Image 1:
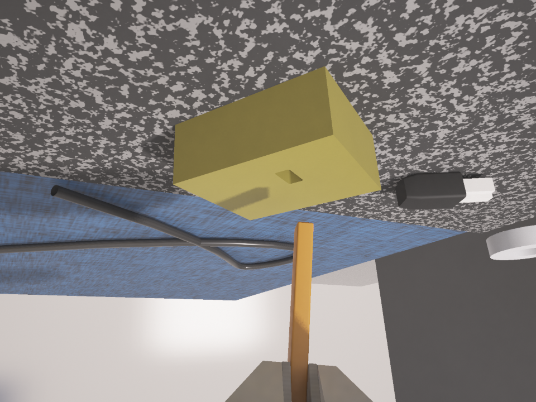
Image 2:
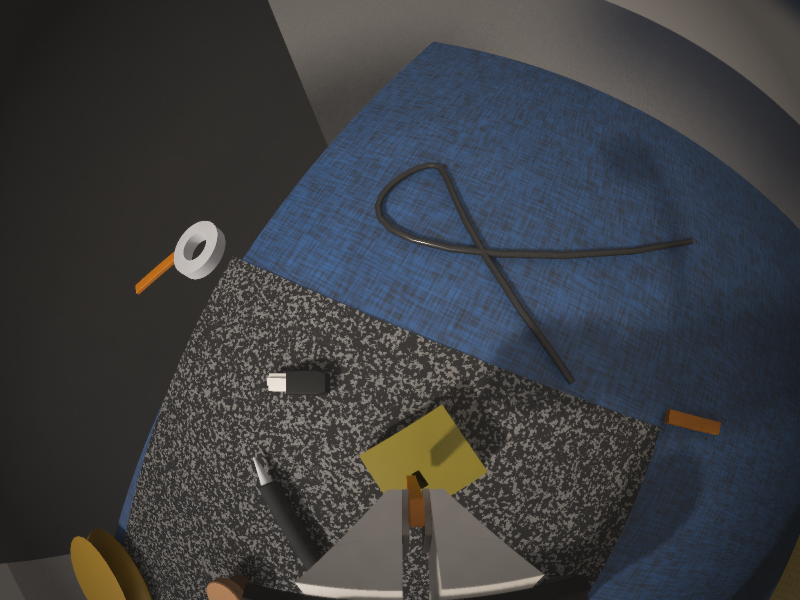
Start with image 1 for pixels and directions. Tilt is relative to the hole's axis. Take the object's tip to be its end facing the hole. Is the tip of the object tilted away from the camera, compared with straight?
No
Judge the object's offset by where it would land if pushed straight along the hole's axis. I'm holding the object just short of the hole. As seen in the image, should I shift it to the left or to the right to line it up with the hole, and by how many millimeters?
To the left, 3.4 mm
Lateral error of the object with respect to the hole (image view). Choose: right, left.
Right
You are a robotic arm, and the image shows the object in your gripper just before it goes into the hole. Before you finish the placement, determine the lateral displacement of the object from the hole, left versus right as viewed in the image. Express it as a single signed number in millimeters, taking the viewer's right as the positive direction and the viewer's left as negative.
+3.4 mm
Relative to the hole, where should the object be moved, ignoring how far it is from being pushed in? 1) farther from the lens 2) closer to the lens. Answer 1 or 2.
2
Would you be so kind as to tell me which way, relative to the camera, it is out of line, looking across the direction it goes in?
Away from the camera
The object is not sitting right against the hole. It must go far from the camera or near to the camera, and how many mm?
Near to the camera, by 1.3 mm.
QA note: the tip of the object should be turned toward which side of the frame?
Left
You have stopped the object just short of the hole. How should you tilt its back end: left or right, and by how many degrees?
Right, 7°
